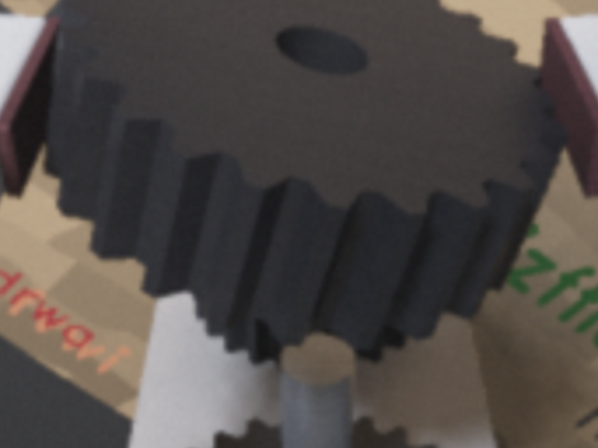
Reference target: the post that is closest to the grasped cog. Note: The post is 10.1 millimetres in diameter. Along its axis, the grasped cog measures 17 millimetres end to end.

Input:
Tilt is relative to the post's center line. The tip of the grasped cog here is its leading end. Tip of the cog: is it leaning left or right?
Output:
Left.

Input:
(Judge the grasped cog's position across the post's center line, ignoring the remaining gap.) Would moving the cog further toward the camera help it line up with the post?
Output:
No

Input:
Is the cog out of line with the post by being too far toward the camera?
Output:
Yes

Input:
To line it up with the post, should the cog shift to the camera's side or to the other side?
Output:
the other side

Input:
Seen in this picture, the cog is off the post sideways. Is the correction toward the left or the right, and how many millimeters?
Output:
Toward the right, 4 mm

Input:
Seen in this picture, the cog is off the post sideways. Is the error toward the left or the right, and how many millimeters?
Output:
Toward the left, 4 mm
